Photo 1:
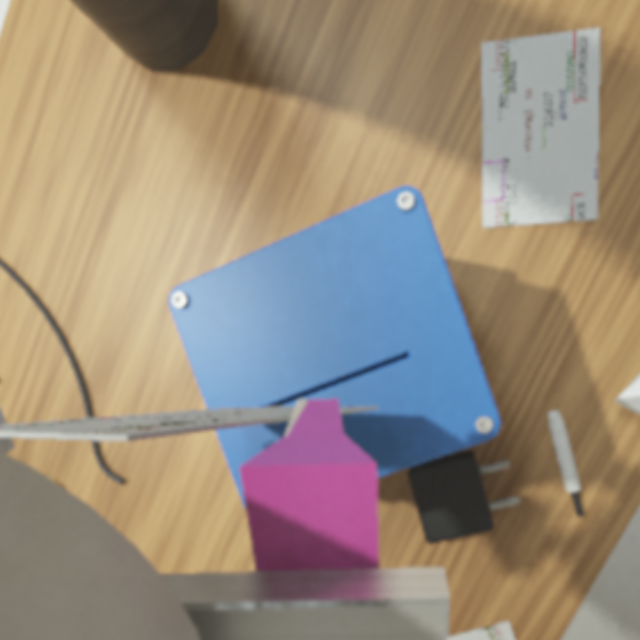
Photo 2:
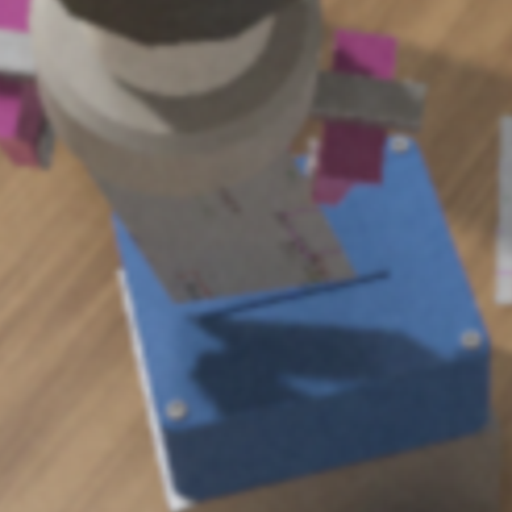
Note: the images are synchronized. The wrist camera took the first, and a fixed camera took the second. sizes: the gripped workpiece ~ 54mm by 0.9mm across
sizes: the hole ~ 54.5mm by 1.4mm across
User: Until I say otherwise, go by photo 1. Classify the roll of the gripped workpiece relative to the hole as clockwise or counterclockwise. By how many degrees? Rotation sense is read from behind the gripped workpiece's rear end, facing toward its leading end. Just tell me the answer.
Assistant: 19° clockwise
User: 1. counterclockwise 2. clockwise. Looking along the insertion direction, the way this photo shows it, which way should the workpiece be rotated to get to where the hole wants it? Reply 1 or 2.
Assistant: 1
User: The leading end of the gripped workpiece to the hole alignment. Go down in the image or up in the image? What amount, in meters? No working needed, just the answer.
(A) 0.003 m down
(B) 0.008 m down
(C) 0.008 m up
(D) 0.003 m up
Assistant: C
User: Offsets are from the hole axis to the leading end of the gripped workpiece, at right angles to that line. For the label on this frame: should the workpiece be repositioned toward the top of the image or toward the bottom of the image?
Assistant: Top
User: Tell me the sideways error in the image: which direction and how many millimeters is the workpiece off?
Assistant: Left, 7 mm
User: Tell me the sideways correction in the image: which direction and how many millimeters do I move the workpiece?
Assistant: Right, 7 mm
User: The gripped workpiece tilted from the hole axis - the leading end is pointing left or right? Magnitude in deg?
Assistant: 16° right
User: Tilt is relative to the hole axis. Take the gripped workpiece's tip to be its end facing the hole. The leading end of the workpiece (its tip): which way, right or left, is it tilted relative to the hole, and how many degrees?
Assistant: Right, 16°
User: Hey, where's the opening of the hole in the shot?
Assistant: [331, 383]
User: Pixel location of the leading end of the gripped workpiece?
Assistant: [301, 408]
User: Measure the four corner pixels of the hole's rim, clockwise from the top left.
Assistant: [261, 408], [405, 353], [406, 357], [262, 412]
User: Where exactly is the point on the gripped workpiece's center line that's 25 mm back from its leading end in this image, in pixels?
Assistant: [250, 412]
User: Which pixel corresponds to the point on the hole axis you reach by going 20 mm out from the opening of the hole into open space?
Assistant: [315, 383]
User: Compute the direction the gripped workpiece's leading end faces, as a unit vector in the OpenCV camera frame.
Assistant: [0.42, -0.10, 0.90]
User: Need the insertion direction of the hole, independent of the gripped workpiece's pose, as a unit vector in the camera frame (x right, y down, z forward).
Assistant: [0.16, -0.10, 0.98]
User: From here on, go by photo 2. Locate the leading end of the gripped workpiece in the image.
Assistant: [264, 290]
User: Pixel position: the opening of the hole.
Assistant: [296, 294]
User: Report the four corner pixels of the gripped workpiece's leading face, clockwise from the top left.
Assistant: [179, 302], [352, 276], [352, 279], [178, 304]
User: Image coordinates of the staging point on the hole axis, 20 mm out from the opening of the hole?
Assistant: [291, 250]
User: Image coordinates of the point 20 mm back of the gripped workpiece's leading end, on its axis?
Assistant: [238, 246]
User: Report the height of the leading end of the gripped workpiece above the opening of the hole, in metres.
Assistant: 0.011
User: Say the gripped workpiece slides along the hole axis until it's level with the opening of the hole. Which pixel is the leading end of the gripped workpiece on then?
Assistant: [267, 315]
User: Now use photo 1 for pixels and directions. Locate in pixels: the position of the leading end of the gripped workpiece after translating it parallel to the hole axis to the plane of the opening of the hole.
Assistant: [311, 406]
